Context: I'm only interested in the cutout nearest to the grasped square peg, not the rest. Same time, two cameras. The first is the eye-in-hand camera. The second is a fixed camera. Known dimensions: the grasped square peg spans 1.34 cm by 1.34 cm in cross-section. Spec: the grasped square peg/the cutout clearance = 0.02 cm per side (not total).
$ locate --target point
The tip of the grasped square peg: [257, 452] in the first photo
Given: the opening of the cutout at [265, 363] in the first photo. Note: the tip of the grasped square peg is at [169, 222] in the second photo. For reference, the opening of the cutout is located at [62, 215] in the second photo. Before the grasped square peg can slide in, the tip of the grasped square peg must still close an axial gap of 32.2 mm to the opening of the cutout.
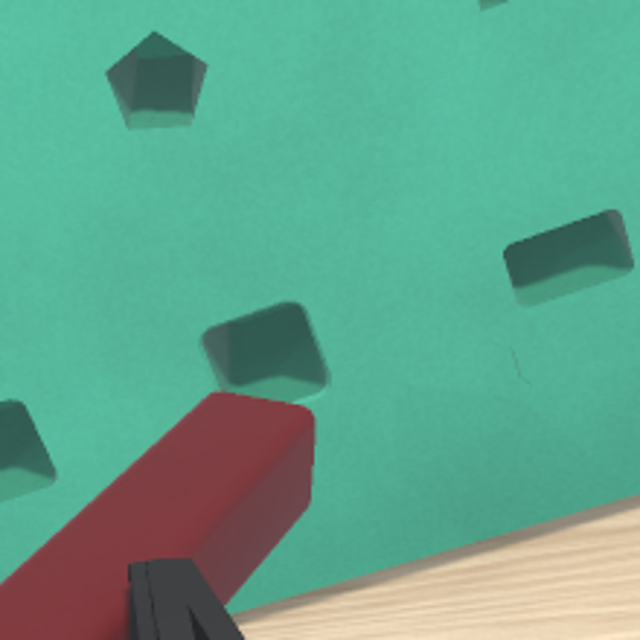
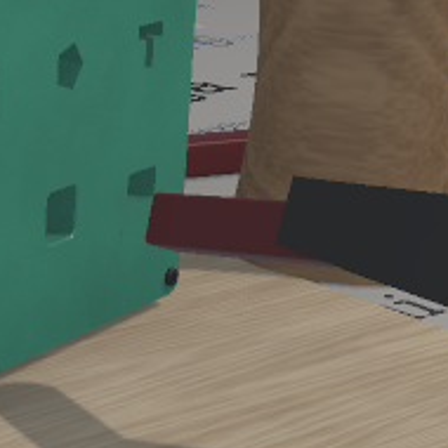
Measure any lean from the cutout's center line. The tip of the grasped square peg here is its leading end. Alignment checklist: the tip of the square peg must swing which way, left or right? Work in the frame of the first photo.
left
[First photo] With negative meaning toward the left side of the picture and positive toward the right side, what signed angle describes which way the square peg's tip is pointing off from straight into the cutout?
+22°
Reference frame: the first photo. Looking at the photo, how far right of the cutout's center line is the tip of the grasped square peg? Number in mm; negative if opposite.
-1.5
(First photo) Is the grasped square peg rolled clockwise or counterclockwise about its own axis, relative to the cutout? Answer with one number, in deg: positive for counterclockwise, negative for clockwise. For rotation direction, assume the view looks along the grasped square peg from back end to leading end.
-21
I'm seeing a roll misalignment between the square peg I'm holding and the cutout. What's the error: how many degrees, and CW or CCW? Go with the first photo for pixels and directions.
21° CW
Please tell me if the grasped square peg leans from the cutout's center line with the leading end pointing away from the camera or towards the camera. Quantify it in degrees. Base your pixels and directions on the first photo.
6° away
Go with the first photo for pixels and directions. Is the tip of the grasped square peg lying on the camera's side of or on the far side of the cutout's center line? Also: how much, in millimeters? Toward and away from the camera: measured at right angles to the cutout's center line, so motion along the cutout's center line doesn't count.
4.3 mm to the camera's side
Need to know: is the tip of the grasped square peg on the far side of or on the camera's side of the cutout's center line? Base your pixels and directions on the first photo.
Camera's side
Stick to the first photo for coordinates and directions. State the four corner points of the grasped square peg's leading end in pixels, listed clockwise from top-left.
[204, 388], [317, 407], [309, 516], [200, 494]
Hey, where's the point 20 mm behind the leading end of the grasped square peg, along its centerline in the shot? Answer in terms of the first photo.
[187, 524]
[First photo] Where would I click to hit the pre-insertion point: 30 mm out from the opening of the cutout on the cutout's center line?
[271, 475]
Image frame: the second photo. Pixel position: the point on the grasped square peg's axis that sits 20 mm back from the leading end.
[221, 226]
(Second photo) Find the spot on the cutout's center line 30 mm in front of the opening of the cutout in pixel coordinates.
[161, 238]
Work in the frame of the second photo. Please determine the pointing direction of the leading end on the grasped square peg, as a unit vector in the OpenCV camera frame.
[-0.62, -0.03, 0.78]
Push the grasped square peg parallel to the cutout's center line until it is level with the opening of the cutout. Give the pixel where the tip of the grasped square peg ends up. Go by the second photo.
[62, 198]
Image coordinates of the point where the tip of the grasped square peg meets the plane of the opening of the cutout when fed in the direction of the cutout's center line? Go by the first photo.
[252, 333]
